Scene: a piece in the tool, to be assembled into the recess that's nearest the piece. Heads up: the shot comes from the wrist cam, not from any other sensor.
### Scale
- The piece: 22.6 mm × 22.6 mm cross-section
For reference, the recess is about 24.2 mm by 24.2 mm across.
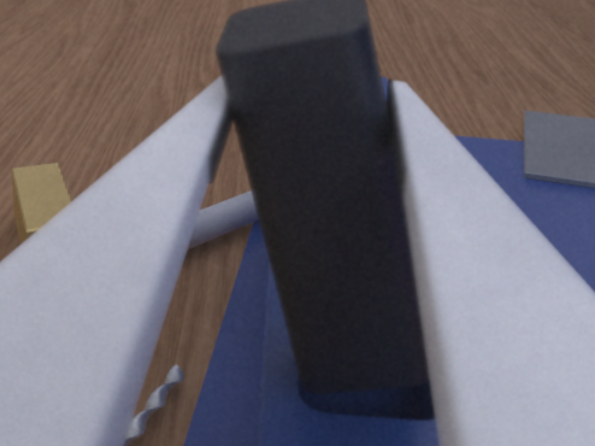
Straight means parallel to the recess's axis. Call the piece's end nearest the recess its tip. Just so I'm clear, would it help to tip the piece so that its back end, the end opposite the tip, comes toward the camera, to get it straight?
No
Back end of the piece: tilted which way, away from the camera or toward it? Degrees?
Toward the camera, 4°
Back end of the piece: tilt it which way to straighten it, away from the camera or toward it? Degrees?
Away from the camera, 4°
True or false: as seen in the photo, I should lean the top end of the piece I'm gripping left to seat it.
False
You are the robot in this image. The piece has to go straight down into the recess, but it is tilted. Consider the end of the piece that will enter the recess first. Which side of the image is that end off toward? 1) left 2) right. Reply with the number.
2
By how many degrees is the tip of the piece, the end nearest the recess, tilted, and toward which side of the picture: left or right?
14° to the right
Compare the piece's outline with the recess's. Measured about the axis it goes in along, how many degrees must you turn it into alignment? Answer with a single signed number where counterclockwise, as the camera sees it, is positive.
+3 degrees
